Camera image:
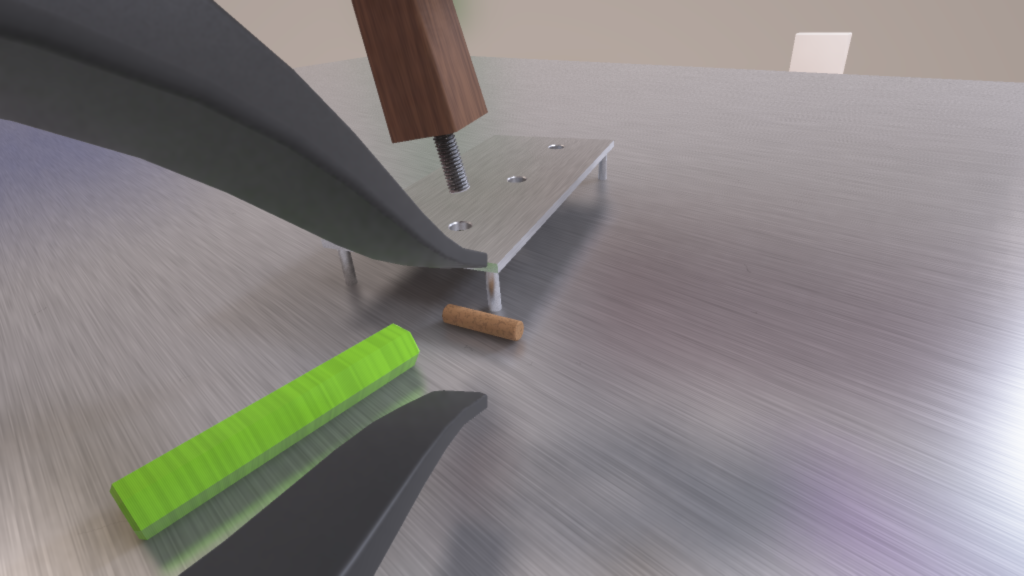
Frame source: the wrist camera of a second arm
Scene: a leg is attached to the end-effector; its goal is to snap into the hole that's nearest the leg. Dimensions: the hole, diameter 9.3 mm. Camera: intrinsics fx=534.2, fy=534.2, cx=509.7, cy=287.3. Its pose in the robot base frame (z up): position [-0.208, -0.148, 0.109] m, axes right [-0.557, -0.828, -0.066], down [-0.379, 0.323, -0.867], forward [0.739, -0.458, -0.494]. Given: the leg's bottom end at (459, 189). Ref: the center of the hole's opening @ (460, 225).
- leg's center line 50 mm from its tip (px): (415, 43)
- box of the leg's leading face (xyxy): [449, 185, 470, 193]
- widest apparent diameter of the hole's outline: 22 px
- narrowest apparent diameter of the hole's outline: 9 px
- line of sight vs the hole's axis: 67°
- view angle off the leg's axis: 75°
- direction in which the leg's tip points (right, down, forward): [0.24, 0.86, 0.45]
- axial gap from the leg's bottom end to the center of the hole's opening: 22 mm
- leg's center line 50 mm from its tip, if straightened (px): (442, 38)
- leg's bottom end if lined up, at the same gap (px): (454, 173)
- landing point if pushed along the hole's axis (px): (466, 245)
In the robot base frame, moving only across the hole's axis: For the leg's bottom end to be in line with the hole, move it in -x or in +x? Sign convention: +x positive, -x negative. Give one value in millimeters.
+19
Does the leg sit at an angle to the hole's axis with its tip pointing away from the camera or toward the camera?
toward
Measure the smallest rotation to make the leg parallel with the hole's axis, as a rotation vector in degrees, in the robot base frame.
[8, -7, 0]
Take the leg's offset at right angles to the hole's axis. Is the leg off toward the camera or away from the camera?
toward the camera
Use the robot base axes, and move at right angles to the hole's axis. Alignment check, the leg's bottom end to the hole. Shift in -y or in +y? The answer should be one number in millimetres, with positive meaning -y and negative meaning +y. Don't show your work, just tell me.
+8
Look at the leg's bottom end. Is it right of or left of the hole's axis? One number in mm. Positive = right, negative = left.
+1
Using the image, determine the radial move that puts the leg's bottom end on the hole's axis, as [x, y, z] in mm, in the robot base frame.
[18.7, -7.8, 0.0]
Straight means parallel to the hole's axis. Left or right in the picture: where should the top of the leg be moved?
Right
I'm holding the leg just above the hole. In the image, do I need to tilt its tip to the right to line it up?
No
